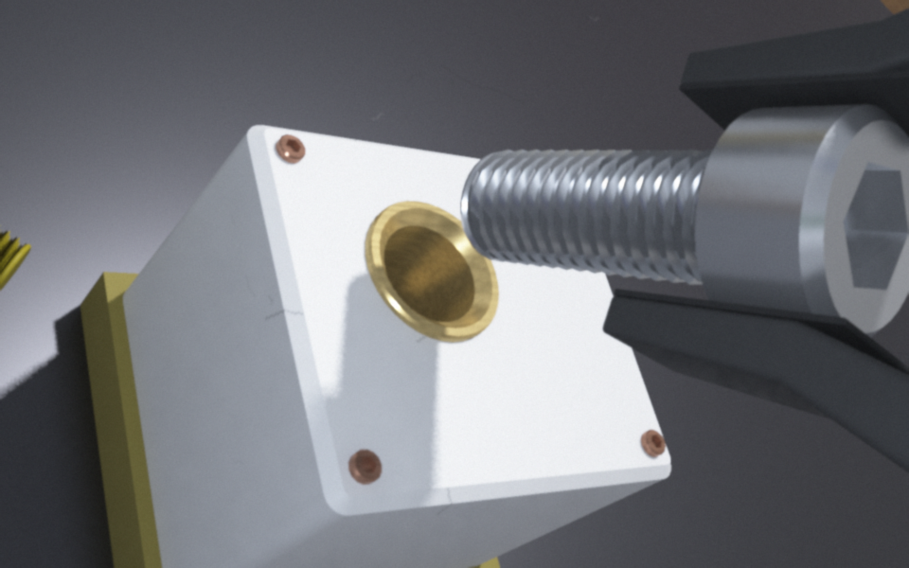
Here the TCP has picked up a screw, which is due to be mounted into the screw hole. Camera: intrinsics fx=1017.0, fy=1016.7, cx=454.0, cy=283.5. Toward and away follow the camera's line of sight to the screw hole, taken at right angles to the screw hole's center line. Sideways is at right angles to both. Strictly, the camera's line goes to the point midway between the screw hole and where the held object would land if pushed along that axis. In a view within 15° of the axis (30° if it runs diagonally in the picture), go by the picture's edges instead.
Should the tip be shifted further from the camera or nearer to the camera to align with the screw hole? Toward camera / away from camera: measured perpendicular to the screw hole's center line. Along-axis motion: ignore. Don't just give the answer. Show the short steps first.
Tip at (498, 206), screw hole at (437, 266)
Gap along the axis ≈ 17.3 mm
Pushed straight in, it lands at (430, 264)
Its miss has a component of 3.6 px nearer to the camera
Scale that way ≈ 4.45 px/mm
Offset = 3.6 / 4.45 = 0.8 mm
Answer: further
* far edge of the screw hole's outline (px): (465, 243)
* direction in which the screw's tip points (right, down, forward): [-0.67, -0.10, 0.74]
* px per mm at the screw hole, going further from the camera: 4.4
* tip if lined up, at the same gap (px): (505, 209)
